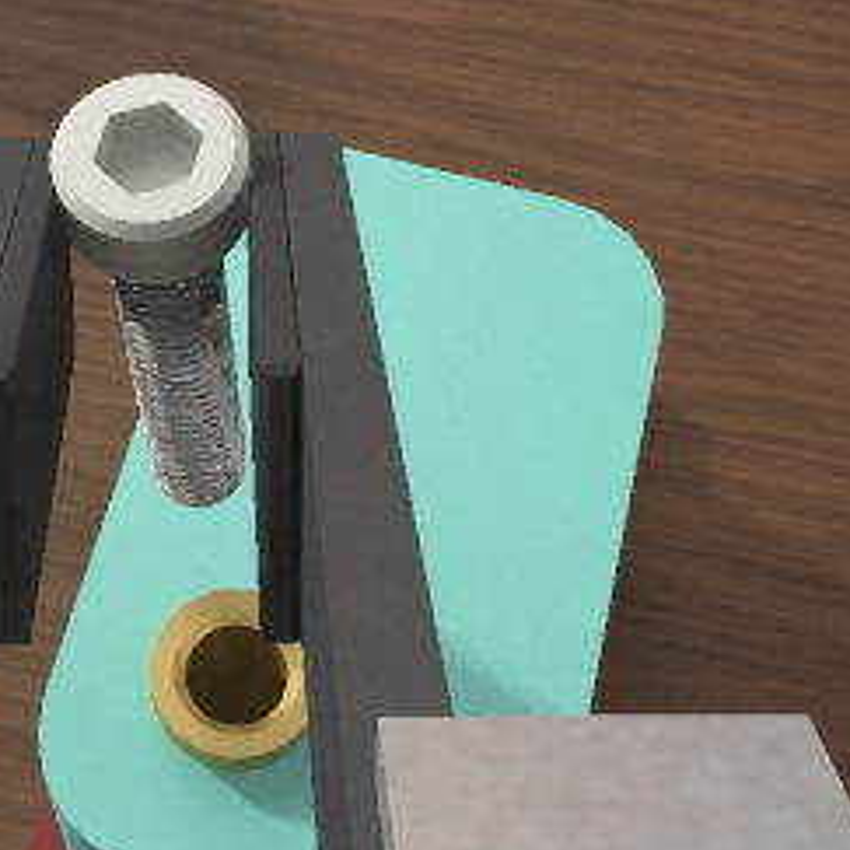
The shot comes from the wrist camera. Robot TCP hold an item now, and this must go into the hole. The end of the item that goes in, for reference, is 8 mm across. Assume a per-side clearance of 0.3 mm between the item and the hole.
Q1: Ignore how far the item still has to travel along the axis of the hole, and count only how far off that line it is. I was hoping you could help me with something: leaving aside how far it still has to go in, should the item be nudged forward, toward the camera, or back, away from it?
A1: forward

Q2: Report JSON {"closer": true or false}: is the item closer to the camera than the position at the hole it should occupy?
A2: {"closer": false}

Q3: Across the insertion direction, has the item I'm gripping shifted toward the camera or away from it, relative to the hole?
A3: It has shifted away from the camera.

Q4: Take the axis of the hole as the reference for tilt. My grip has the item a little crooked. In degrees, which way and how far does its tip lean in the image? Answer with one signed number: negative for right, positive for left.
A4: -3°

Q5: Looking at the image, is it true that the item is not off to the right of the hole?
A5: Yes

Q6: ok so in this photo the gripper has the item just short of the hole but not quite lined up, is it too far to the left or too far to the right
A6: too far to the left

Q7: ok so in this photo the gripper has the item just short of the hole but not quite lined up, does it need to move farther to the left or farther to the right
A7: farther to the right
